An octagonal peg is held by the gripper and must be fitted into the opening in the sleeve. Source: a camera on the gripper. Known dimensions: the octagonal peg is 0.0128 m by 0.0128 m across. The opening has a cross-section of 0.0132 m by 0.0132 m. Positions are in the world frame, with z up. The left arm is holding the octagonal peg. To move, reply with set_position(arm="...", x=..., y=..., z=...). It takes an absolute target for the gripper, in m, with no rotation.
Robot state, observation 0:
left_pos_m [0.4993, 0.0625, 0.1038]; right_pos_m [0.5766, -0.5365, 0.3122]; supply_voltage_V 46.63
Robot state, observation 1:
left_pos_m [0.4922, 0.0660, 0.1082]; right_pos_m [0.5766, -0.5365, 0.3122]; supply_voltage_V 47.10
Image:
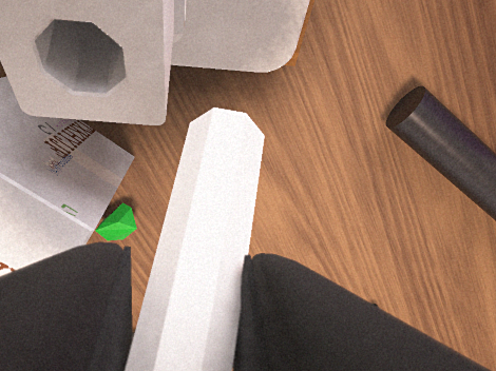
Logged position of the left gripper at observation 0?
[0.4993, 0.0625, 0.1038]
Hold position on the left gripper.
set_position(arm="left", x=0.4922, y=0.0660, z=0.1082)
